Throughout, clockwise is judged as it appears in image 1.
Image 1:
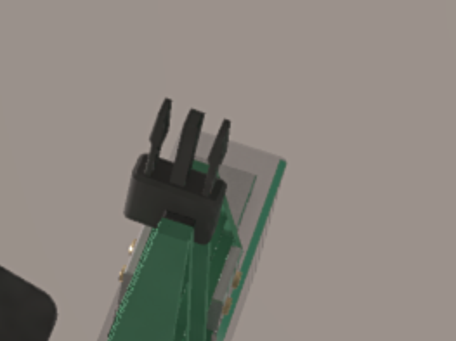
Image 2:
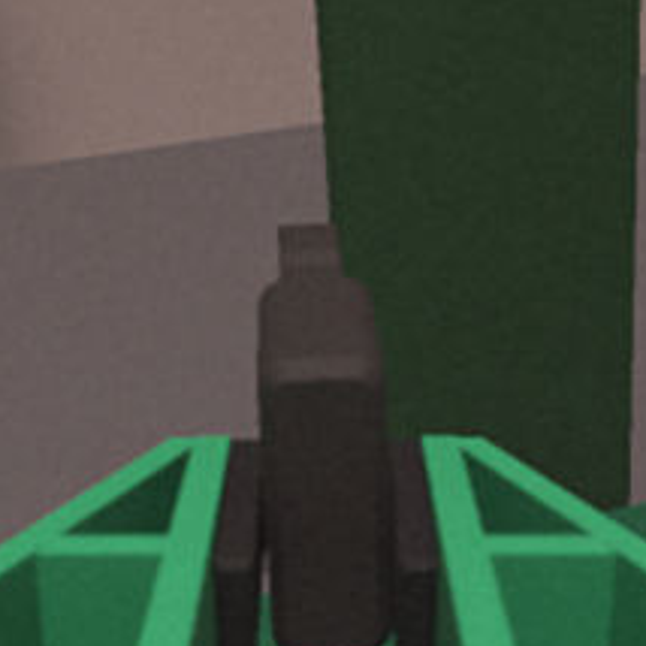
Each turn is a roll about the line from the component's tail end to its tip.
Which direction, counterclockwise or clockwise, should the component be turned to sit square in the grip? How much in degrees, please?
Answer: counterclockwise, 2°
